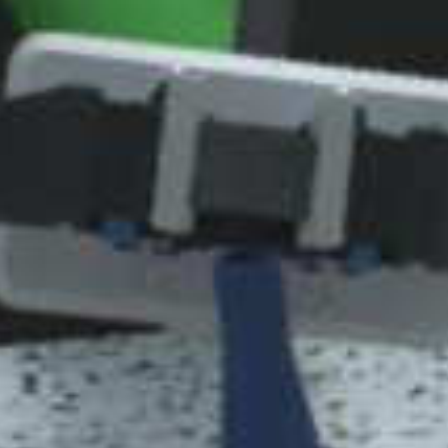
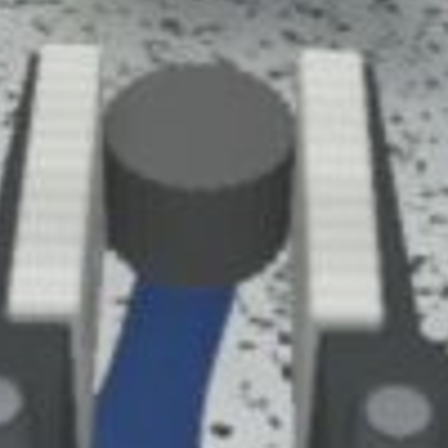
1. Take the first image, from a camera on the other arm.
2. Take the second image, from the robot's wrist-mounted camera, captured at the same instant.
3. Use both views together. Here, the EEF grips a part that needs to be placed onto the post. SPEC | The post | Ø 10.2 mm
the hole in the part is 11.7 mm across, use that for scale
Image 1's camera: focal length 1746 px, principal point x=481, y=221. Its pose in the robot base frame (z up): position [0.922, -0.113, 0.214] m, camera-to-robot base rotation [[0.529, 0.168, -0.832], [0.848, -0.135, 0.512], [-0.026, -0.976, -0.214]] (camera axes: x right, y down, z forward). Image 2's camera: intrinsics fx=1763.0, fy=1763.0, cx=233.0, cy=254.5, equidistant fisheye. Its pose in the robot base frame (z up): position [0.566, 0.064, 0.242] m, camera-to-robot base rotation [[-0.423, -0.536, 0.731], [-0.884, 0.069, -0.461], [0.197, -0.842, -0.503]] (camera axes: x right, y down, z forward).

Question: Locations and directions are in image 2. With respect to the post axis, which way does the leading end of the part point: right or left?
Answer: Right
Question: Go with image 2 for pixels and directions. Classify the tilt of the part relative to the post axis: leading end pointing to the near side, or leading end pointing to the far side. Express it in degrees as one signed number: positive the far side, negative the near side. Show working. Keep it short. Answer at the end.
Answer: If it were straight, the part would be seen about 64° from end-on
It's seen about 46° from end-on
Its back end leans 64 - 46 = 18° to the near side, so its leading end points to the far side
Answer: 18
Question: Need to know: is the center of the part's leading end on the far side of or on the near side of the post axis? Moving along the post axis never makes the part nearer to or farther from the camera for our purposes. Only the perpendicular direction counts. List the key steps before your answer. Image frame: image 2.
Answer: Image 2: leading end at x=197, y=225, post at x=194, y=253
Image 1: leading end at x=248, y=214, post at x=245, y=257
Let g be the gap along the axis, d the offset away from image 2's camera, and s the offset to the right in image 2
s ≈ -0.5 mm
In image 2 it looks 2.7 mm out along the axis: 0.89 g + 0.46 d = 2.7
In image 1 it looks 6.2 mm out along the axis: 0.96 g - 0.27 d + 0.05 s = 6.2
Solving: g = 5.3 mm, d = -4.3 mm
Answer: Near side
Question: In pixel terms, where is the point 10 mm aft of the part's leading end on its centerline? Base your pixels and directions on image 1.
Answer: x=256, y=147
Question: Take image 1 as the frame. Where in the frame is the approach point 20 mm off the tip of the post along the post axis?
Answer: x=228, y=123
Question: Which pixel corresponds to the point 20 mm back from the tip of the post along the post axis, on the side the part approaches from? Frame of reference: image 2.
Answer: x=248, y=69
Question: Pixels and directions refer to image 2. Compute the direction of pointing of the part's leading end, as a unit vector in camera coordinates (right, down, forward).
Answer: [-0.03, 0.71, 0.71]
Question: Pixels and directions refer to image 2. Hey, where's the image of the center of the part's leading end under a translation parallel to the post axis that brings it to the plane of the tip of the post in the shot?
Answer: x=183, y=272
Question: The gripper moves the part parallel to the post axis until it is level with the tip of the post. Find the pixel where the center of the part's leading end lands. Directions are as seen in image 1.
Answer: x=253, y=248
